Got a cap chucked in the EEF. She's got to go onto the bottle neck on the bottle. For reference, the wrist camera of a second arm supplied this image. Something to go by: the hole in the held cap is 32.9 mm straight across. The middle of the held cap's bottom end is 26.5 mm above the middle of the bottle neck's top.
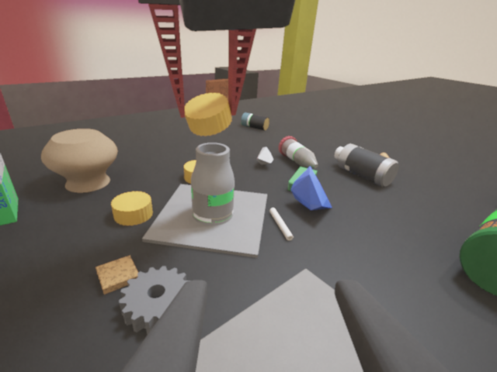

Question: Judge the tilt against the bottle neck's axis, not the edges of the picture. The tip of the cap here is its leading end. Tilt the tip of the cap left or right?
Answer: Left
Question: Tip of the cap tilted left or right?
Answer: Right
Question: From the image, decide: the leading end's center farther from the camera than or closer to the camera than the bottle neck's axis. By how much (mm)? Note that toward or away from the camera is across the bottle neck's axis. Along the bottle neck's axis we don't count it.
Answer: Unclear from this view: probably between 8.0 mm closer and 3.0 mm farther. A closer look or another angle would help.
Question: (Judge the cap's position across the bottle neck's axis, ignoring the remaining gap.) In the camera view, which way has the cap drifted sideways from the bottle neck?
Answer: To the left
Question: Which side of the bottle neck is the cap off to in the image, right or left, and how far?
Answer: Left, 1.8 mm
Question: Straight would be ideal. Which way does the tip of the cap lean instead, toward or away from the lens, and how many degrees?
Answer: Away from the lens, 17.4°
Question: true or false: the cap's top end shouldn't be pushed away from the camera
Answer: false
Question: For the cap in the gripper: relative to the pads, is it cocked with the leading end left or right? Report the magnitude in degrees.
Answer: right, 15.5 degrees
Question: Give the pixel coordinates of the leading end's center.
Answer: [210, 122]
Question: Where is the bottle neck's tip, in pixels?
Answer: [212, 148]
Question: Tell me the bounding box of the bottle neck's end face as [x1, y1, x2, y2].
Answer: [196, 142, 228, 154]
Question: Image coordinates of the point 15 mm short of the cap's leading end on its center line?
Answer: [206, 107]
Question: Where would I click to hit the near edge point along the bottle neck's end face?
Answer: [212, 154]
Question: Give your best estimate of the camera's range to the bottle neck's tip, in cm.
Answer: 27.8 cm
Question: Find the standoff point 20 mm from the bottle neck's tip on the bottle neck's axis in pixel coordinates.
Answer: [212, 127]
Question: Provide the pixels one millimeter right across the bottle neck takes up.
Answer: 1.1
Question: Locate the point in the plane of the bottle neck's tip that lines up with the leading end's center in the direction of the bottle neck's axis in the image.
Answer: [210, 150]
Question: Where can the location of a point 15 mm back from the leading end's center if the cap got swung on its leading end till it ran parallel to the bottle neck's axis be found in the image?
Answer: [210, 105]
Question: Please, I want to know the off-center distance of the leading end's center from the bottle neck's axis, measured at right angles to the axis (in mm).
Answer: 4.5 mm
